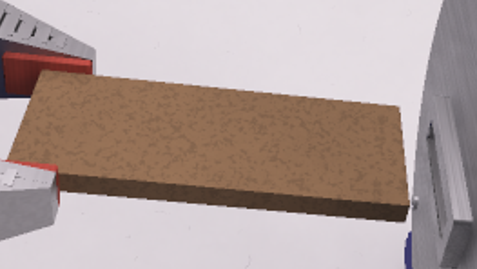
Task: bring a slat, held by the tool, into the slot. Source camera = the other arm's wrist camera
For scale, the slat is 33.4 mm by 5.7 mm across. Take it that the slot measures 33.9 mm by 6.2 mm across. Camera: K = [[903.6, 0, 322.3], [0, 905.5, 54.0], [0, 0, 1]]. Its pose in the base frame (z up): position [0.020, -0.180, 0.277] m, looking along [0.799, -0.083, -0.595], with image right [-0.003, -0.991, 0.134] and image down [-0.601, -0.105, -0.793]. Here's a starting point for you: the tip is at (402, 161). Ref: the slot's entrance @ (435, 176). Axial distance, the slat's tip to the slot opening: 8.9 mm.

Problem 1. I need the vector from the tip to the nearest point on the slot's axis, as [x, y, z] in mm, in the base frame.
[0.1, 0.0, -3.8]

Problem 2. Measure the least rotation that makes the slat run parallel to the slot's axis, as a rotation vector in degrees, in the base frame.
[0, 0, 0]
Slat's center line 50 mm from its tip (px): (191, 141)
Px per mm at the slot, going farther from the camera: 0.9
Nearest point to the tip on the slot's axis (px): (399, 172)
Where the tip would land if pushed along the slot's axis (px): (439, 165)
